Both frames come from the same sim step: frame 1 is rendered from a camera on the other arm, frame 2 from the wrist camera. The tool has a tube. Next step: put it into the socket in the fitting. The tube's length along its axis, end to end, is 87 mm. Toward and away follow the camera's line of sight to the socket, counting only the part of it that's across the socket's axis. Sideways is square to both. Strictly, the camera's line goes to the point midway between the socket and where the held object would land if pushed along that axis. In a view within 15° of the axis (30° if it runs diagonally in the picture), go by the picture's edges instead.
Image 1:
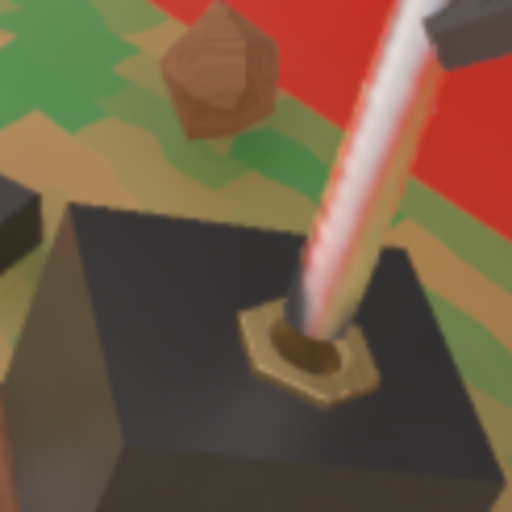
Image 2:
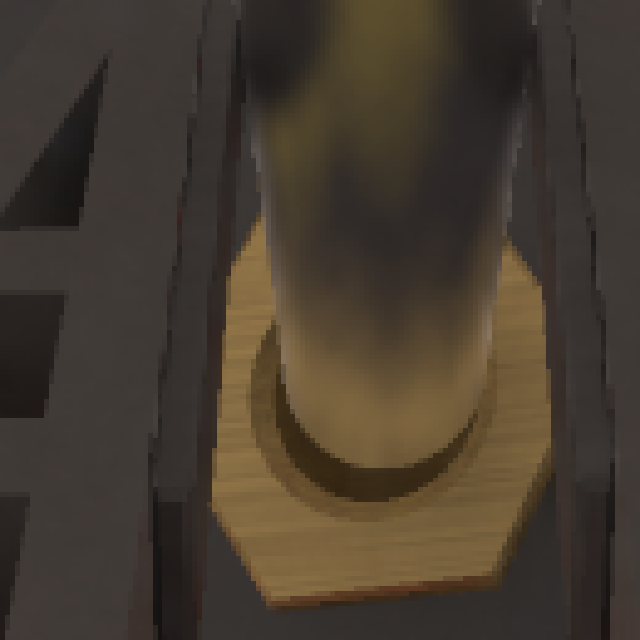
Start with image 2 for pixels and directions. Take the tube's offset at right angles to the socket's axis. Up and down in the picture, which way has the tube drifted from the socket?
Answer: Up

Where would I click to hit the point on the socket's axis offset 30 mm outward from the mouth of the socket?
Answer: (277,267)

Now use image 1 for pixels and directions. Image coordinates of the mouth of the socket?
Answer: (310,345)

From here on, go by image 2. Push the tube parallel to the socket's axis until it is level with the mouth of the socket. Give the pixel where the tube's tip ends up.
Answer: (396,376)

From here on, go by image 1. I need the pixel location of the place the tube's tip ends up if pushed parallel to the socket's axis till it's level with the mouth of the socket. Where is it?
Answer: (305,339)

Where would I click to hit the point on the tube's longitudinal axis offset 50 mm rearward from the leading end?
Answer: (410,64)

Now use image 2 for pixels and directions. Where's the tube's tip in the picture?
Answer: (385,361)

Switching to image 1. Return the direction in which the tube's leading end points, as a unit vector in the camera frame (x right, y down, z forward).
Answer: [-0.25, 0.85, 0.46]

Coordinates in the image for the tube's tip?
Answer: (314,321)

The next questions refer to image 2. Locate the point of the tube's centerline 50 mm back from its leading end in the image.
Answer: (386,107)

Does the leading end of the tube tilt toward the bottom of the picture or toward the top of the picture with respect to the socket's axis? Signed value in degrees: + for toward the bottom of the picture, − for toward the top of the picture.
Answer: 1

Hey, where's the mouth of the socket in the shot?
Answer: (373,387)
